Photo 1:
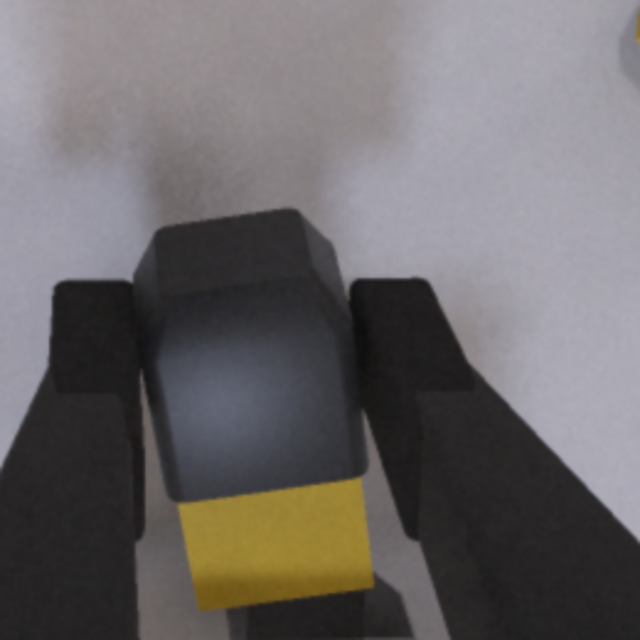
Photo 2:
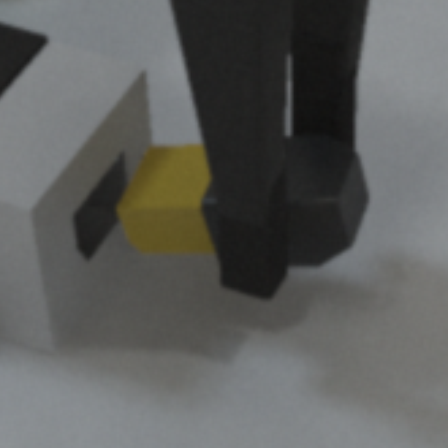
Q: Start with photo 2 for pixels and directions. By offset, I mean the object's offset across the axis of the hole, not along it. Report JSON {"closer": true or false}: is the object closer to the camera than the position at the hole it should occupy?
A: {"closer": false}

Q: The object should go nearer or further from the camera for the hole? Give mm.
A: Nearer, 2.6 mm.

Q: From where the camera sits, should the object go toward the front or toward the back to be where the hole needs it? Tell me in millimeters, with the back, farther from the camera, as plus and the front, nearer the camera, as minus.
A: -2.6 mm

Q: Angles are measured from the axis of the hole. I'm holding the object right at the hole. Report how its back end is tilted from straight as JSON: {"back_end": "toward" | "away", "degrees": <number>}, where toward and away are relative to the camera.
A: {"back_end": "toward", "degrees": 4}

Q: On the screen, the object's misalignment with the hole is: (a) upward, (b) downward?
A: (a) upward

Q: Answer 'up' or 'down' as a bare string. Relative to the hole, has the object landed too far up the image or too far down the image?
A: up

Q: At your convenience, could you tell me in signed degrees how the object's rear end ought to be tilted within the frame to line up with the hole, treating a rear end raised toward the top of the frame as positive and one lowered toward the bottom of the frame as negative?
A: -16°

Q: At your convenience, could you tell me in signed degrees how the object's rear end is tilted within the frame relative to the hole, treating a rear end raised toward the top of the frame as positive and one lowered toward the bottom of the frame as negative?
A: +16°
